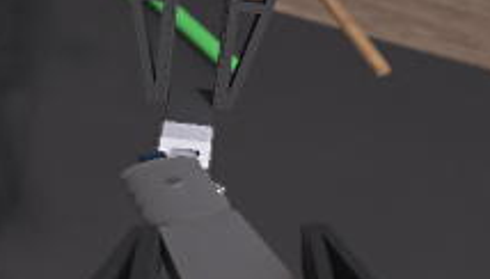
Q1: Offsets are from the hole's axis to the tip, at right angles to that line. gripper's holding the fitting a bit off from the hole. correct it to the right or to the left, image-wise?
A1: to the right
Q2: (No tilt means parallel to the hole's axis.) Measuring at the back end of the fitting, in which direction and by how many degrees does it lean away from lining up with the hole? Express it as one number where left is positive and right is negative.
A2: -21°
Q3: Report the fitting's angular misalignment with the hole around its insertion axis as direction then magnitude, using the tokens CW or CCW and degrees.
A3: CCW 8
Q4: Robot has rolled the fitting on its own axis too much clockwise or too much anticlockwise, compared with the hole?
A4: anticlockwise
